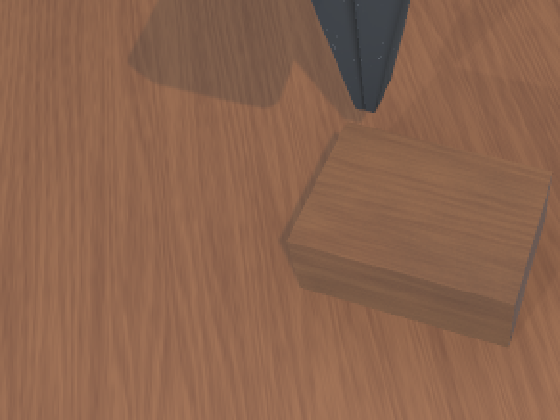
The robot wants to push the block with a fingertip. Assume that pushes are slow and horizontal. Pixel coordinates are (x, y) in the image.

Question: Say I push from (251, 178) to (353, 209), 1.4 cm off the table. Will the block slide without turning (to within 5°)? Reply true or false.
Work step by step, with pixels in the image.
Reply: In the image, it goes mostly right.
The center of mass is at (424, 230).
The push's line passes through the center of mass.
Pushing right, through the center of mass, slides it with almost no turn.
Answer: true
